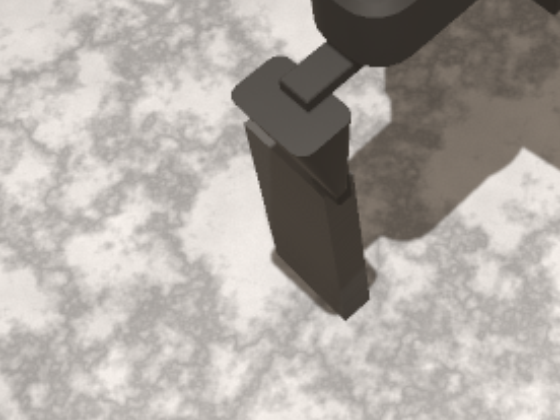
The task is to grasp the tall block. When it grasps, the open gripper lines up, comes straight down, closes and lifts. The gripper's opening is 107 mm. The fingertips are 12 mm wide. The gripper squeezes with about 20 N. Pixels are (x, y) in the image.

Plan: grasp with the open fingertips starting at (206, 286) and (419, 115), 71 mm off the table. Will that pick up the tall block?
Yes
